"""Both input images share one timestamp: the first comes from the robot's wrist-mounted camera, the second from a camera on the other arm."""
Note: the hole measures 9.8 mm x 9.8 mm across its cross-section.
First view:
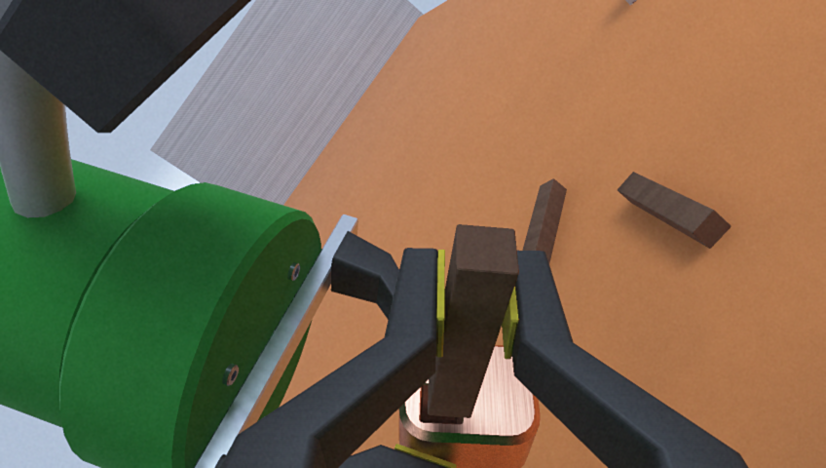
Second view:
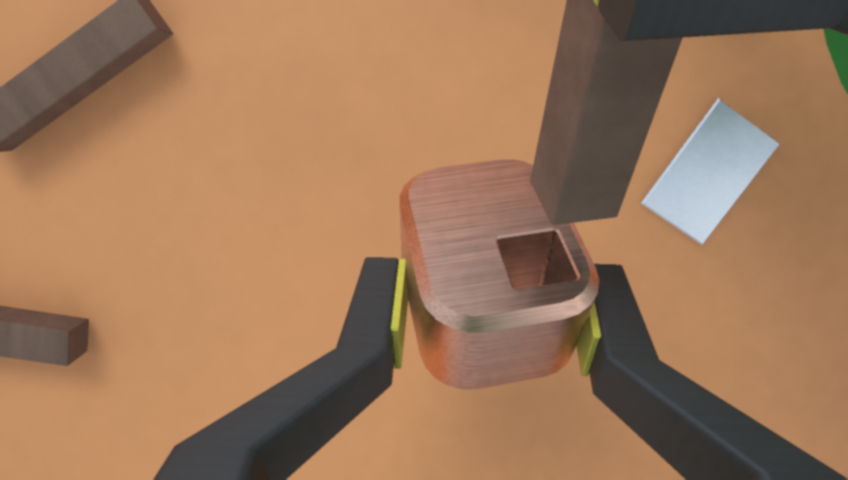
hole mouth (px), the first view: (441, 403)
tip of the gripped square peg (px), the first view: (449, 396)
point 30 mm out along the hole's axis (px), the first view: (448, 330)
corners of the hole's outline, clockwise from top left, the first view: (421, 383), (461, 385), (462, 423), (420, 421)
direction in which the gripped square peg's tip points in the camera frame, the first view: [-0.07, 0.67, 0.74]
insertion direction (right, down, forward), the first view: [-0.01, 0.70, 0.71]
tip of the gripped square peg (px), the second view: (572, 198)
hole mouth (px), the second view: (536, 257)
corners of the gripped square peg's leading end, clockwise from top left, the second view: (528, 180), (591, 173), (618, 218), (551, 226)
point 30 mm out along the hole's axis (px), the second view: (577, 89)
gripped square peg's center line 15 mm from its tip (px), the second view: (598, 105)
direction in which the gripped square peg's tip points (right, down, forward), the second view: [-0.02, 0.69, 0.72]
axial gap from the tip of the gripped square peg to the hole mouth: 10.6 mm
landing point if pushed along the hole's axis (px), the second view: (558, 247)
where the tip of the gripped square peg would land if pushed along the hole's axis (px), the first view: (446, 419)
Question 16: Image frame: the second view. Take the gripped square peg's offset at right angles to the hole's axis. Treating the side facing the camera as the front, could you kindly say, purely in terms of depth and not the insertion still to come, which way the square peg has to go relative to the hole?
Toward the front
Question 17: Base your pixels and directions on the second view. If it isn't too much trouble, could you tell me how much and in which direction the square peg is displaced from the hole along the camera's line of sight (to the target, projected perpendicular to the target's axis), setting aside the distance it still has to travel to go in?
3.1 mm away from the camera
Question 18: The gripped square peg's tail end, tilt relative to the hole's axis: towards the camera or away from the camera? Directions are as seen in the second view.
away
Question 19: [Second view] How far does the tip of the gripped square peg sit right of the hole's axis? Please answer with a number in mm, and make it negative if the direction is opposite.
2.8
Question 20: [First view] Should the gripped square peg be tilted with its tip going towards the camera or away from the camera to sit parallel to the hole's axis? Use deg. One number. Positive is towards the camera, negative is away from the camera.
2
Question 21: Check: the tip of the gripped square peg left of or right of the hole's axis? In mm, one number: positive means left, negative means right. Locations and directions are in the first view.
-1.7
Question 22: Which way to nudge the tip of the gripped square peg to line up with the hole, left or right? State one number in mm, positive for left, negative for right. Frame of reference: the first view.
1.7
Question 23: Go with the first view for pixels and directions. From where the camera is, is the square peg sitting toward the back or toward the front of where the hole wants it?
front
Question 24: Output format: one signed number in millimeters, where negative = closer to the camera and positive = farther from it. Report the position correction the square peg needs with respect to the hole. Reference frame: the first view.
3.8
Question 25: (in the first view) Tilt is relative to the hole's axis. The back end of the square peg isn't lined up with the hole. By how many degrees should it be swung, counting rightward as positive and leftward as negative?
-4°
